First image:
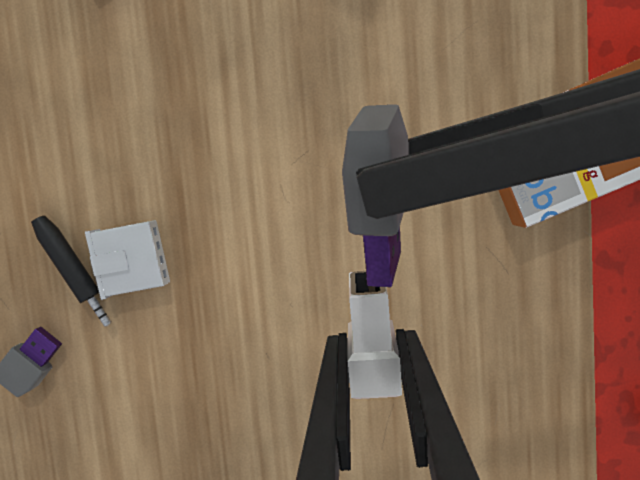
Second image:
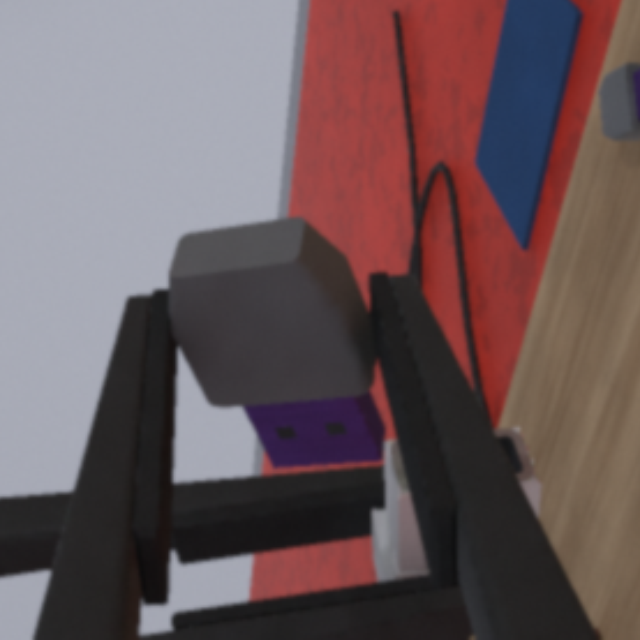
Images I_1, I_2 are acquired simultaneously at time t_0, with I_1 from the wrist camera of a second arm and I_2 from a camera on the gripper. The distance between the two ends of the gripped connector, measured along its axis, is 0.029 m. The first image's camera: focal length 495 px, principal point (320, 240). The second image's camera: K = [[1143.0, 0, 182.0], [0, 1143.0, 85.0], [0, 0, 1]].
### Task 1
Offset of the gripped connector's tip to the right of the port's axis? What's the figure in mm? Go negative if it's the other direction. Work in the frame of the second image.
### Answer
-13.9
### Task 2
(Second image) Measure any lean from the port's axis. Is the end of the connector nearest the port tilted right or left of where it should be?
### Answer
right
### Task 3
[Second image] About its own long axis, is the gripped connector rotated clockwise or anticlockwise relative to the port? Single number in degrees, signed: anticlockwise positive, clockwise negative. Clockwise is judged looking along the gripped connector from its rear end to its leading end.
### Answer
-15
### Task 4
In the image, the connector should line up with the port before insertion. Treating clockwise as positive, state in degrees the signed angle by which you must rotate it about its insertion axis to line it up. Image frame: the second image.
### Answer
-15°
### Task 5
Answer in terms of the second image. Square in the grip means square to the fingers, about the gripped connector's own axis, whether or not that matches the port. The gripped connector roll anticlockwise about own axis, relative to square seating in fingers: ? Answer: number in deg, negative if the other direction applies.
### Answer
-13
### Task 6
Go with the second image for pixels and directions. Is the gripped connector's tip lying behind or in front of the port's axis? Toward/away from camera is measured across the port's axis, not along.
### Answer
In front
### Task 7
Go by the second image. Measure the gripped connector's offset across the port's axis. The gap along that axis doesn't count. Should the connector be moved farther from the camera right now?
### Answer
Yes
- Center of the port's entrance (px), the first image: (367, 281)
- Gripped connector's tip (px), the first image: (385, 268)
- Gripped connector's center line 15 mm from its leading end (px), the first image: (380, 196)
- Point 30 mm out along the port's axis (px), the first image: (356, 145)
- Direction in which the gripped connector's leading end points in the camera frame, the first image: [0.12, 0.85, 0.50]
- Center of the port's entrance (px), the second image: (460, 459)
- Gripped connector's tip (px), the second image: (329, 448)
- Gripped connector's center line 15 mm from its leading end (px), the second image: (284, 350)
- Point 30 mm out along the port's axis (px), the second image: (467, 251)
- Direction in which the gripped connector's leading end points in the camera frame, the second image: [0.36, 0.80, 0.48]
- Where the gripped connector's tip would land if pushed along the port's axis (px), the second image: (332, 498)
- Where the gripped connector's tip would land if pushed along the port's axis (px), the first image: (387, 307)
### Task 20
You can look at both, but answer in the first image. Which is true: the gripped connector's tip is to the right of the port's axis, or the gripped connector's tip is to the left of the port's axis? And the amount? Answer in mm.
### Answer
Right, 3.8 mm
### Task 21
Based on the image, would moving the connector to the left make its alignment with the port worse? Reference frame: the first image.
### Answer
No
